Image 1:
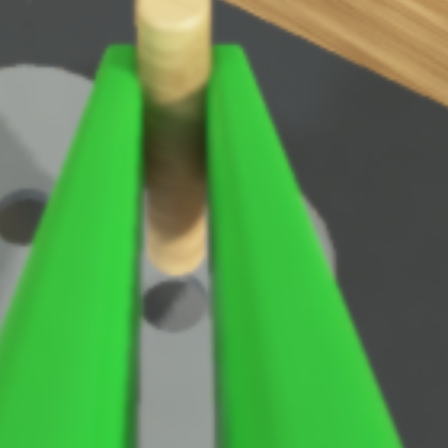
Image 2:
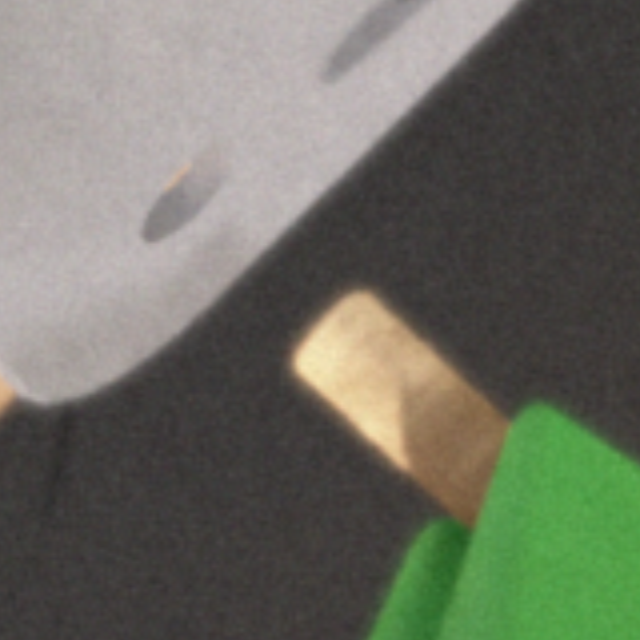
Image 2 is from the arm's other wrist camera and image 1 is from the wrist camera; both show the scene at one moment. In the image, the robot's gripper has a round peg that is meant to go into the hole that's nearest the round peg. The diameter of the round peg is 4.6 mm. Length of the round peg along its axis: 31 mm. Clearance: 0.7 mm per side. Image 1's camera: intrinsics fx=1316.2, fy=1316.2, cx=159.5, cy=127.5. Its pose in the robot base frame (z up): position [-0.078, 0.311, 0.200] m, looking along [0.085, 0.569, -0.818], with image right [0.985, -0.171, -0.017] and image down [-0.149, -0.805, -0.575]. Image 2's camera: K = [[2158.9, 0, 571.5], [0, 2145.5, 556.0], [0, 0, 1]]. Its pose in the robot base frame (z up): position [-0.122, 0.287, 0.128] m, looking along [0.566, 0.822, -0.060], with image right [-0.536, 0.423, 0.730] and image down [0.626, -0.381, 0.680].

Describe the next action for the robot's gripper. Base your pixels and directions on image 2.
It's lined up and straight, so guide it straight in.
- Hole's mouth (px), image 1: [173, 300]
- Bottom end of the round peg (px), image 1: [176, 251]
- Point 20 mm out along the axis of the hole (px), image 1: [170, 172]
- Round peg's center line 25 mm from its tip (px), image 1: [173, 58]
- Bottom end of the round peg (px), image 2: [327, 326]
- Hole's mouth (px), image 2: [191, 191]
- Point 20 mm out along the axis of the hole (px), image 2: [528, 502]
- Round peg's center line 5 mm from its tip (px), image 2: [411, 404]
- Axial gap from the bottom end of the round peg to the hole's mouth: 8.4 mm
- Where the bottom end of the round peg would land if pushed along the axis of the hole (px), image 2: [187, 196]
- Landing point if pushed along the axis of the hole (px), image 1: [176, 300]
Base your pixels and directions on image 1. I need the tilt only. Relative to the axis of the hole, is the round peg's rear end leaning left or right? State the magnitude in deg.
0°
